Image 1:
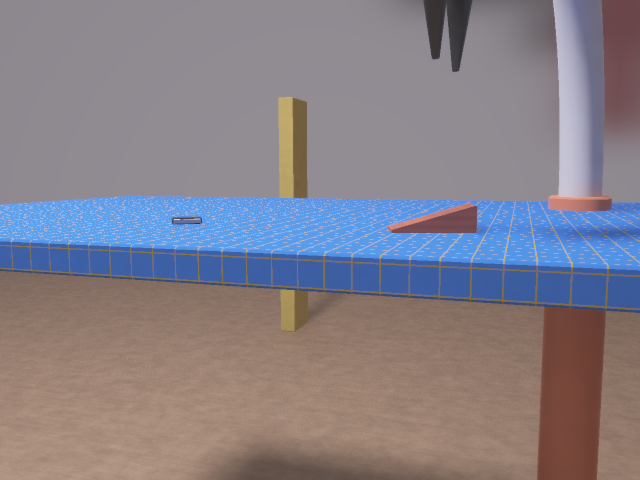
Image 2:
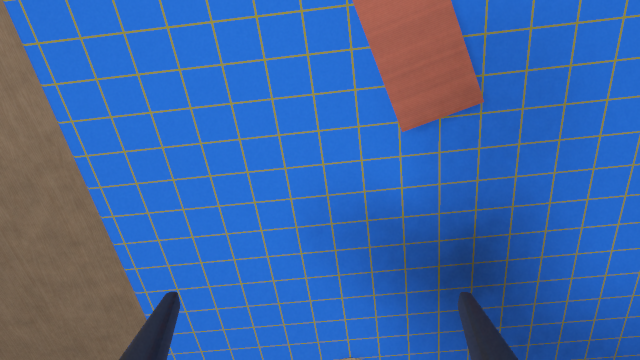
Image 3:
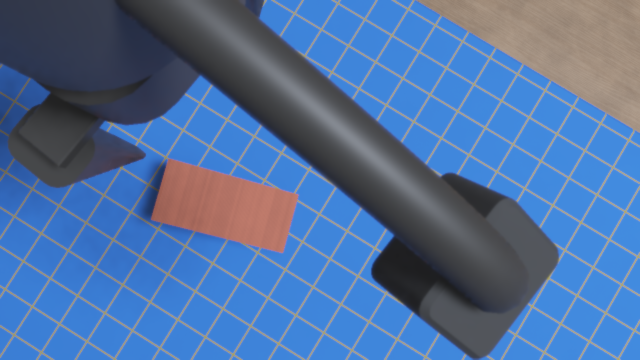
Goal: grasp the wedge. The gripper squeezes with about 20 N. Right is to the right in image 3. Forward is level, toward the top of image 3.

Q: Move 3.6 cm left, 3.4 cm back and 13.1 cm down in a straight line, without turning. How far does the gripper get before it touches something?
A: All the way
